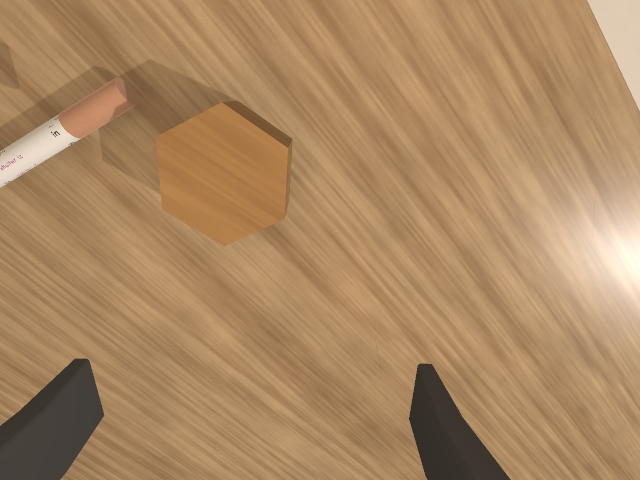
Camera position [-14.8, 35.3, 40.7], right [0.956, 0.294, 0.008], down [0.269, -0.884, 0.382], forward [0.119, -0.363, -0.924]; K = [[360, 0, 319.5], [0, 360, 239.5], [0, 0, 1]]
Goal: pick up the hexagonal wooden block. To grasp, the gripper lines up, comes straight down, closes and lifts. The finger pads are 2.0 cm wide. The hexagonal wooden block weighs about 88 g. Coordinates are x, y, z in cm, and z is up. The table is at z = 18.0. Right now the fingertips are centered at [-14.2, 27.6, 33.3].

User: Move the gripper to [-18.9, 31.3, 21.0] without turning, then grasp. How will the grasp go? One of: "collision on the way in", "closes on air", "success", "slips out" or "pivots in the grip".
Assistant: success
